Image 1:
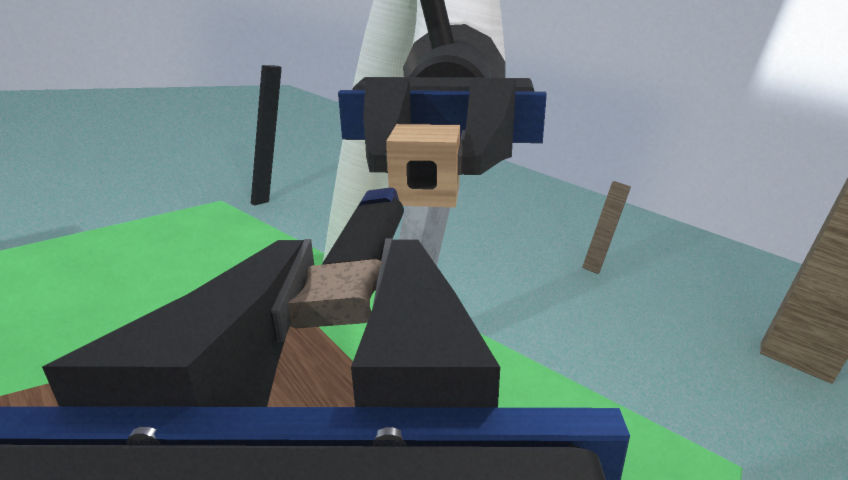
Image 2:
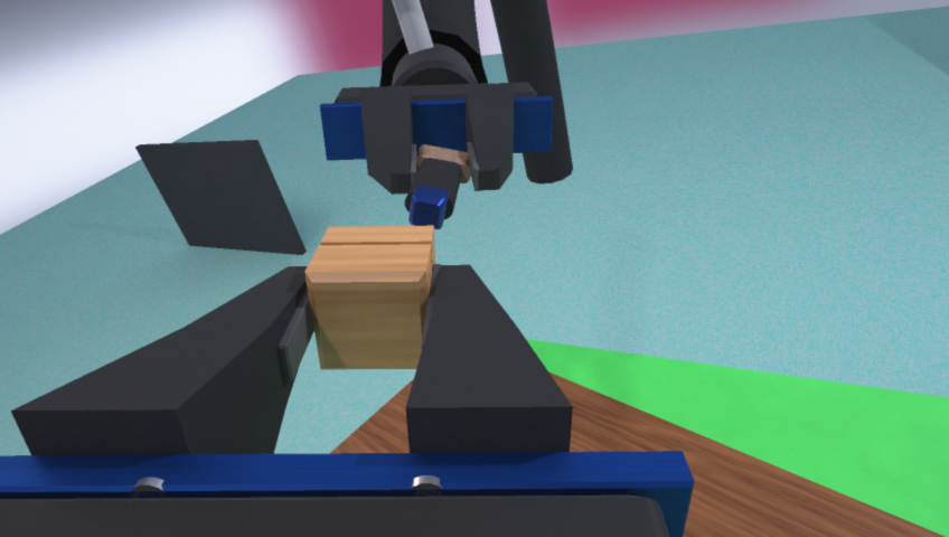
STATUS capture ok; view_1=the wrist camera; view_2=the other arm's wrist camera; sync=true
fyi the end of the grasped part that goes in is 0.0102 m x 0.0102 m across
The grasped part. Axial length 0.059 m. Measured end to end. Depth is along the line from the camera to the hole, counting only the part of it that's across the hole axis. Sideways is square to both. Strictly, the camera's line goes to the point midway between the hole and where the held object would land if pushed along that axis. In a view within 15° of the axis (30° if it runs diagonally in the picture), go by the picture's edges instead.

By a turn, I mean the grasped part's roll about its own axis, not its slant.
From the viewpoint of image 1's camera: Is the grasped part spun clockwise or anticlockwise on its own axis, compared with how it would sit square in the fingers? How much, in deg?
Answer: 11° anticlockwise

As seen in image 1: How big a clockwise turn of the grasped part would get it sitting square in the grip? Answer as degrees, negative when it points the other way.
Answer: +11

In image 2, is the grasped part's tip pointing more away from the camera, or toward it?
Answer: toward
